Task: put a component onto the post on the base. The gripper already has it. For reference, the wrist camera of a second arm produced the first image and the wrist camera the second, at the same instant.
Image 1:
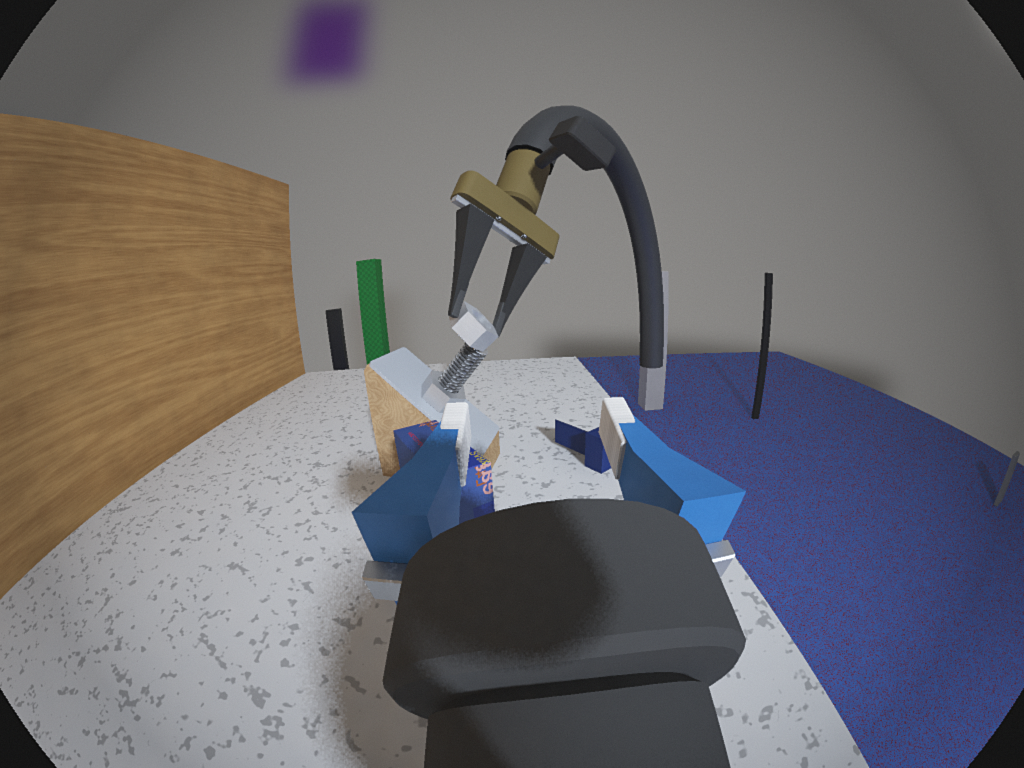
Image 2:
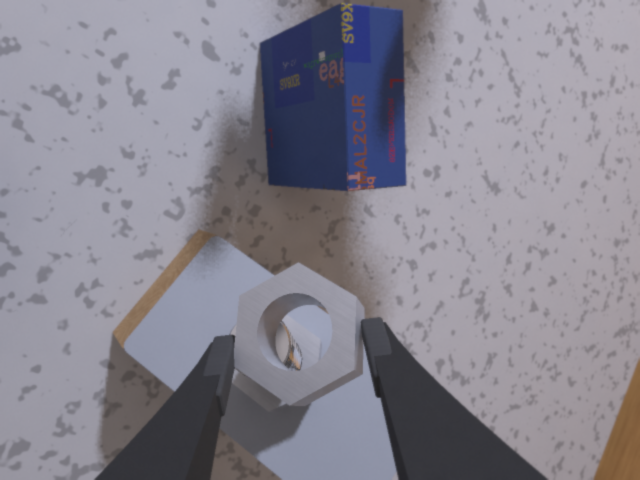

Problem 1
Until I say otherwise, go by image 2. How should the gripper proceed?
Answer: Tilt the component's rear end 10° right, pivoting on its leading end. Move the component 1.82 cm left and 0.11 cm down in the image. Then guide it straight on.
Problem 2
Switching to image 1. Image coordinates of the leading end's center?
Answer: [465, 334]
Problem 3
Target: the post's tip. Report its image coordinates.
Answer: [478, 345]
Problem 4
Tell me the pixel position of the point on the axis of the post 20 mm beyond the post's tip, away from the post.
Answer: [491, 329]
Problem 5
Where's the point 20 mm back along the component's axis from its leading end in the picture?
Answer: [481, 319]
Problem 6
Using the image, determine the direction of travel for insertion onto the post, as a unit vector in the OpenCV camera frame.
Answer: [-0.60, 0.71, 0.36]
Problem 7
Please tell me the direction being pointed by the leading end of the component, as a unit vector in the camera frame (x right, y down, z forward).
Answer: [-0.72, 0.65, 0.25]
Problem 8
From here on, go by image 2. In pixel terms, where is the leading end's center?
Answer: [308, 339]
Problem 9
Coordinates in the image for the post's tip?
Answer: [258, 344]
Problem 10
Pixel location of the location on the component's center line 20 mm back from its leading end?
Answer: [294, 331]
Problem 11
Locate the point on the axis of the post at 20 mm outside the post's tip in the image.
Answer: [249, 336]
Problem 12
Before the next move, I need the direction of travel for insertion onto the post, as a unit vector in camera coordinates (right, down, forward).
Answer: [0.04, 0.32, 0.95]
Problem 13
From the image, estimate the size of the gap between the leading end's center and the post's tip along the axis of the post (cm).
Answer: 0.45 cm
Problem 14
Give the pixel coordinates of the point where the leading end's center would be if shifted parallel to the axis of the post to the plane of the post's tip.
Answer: [309, 341]
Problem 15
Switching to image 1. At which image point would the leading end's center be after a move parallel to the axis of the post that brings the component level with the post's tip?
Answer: [462, 338]
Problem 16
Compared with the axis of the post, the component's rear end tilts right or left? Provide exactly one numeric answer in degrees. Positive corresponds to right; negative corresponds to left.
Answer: 8
